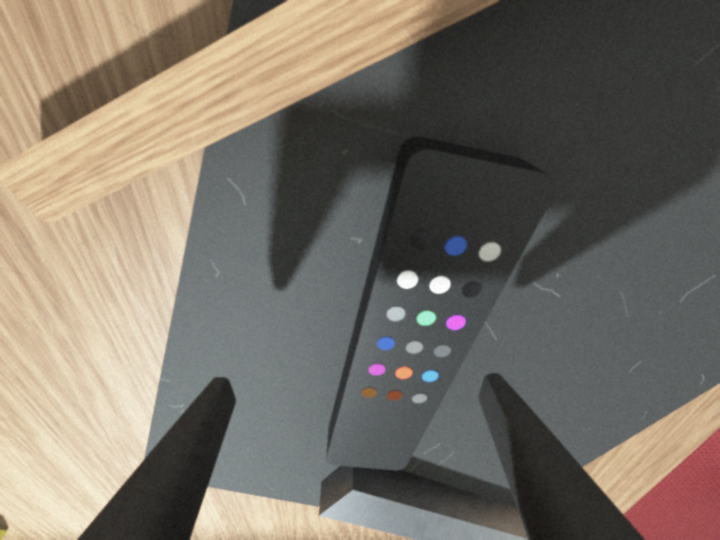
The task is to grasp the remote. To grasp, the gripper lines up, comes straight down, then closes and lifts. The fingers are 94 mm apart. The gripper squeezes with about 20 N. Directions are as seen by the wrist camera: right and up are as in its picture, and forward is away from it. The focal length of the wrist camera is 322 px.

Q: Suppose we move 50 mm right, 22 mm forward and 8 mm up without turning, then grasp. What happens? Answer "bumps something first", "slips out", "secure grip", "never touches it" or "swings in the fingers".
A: bumps something first

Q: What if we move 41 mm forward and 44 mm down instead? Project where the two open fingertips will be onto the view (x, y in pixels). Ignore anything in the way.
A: [265, 445] and [450, 442]

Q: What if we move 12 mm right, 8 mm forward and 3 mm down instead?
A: [270, 388] and [502, 385]

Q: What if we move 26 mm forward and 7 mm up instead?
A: [255, 353] and [460, 350]

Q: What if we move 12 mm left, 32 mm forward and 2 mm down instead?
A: [234, 368] and [431, 365]

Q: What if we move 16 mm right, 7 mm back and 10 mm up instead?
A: [269, 369] and [533, 366]
